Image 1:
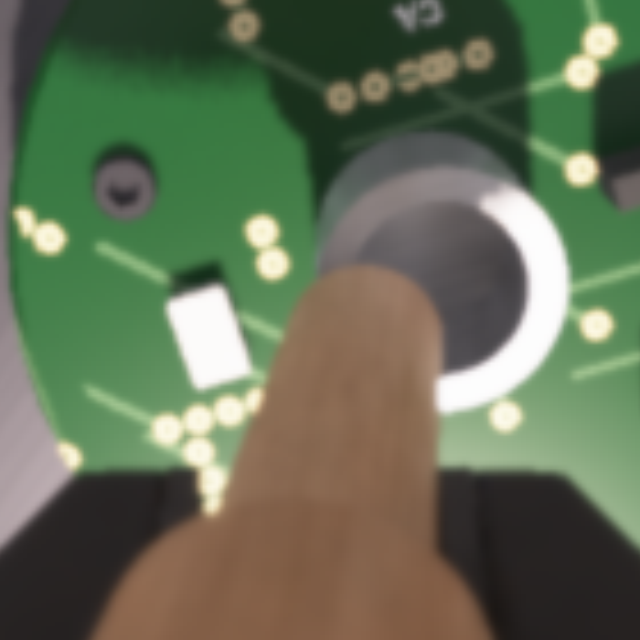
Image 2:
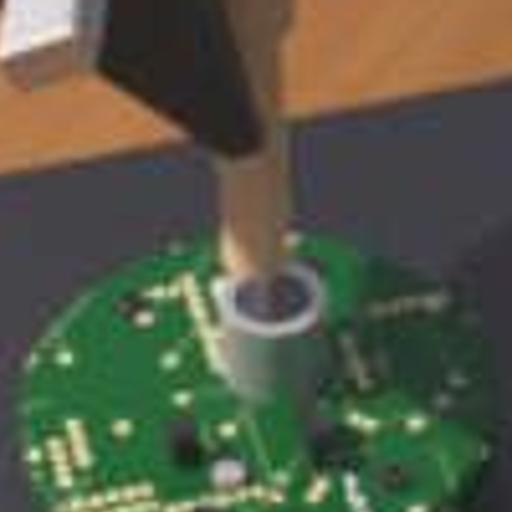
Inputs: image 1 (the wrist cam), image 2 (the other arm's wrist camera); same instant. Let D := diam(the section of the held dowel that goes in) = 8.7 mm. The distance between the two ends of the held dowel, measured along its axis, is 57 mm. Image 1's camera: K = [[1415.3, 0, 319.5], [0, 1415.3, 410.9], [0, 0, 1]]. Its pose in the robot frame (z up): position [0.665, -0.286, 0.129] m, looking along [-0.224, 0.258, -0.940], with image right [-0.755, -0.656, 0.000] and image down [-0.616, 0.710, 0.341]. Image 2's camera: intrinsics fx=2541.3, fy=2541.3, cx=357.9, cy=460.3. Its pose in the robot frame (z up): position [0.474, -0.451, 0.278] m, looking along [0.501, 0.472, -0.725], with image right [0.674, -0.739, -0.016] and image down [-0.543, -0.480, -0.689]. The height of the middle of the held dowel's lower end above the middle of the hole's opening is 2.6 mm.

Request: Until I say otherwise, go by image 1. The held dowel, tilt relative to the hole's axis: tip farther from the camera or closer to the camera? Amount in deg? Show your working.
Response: Tip at (364, 341)
30 mm back along its center line: (315, 584)
If it were straight, that would be at (388, 586)
The difference has a component of 14.2 px closer to the camera
At about 24.95 px/mm, that's 14.2 / 24.95 = 0.6 mm
Its tail end leans asin(0.6 / 30) = 1° that way, so its tip points farther from the camera
Final answer: Farther, 1°
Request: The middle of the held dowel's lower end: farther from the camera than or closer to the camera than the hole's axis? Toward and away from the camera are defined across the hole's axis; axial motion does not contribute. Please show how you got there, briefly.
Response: Image 1: tip at (364, 341), hole at (440, 291)
Image 2: tip at (257, 260), hole at (272, 297)
Let g be the gap along the axis, d the offset away from image 1's camera, and s the offset to the right in image 1
s ≈ -4.8 mm
In image 1 it looks 1.4 mm out along the axis: 0.27 g + 0.96 d + 0.1 s = 1.4
In image 2 it looks 5.0 mm out along the axis: 0.73 g - 0.08 d - 0.67 s = 5.0
Solving: g = 2.6 mm, d = 1.2 mm
Final answer: Farther
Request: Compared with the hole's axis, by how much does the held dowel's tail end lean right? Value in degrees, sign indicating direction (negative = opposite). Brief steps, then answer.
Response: Tip at (364, 341)
30 mm back along its center line: (315, 584)
If it were straight, that would be at (388, 586)
The difference has a component of 71.3 px left
At about 27.62 px/mm, that's 71.3 / 27.62 = 2.6 mm
Its tail end leans asin(2.6 / 30) = 5° that way, so its tip points right
Final answer: -5
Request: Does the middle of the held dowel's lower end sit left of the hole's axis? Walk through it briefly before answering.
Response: Tip at (364, 341), hole at (440, 291)
Gap along the axis ≈ 2.6 mm
Pushed straight in, it lands at (362, 328)
Its miss has a component of 83.5 px left
Scale that way ≈ 17.45 px/mm
Offset = 83.5 / 17.45 = 4.8 mm
Final answer: Yes
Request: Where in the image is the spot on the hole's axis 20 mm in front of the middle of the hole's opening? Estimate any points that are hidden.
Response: (477, 410)
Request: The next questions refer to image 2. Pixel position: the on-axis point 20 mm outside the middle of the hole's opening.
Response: (266, 180)
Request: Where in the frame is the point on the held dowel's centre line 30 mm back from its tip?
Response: (247, 66)
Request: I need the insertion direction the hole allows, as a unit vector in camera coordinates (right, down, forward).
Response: [0.02, 0.69, 0.72]
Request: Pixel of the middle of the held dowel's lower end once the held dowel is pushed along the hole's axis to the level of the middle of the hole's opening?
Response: (258, 274)
